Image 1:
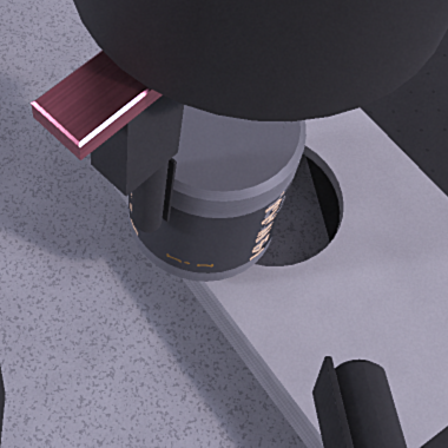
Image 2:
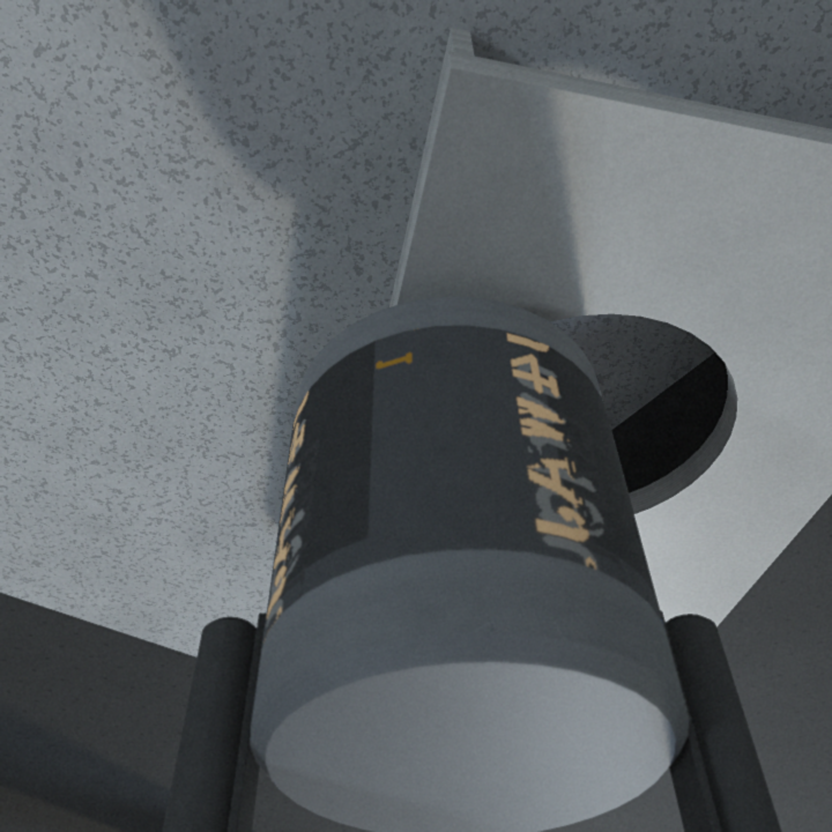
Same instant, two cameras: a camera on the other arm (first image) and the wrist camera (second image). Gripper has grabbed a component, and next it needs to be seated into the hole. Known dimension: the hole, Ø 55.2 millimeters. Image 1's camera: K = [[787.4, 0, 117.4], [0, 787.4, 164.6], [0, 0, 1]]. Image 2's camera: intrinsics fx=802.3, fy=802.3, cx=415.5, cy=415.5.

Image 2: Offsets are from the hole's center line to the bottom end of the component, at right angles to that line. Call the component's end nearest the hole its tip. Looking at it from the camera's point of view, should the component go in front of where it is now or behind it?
behind
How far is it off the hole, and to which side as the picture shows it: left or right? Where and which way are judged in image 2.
22.9 mm to the left
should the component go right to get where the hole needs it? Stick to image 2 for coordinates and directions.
yes
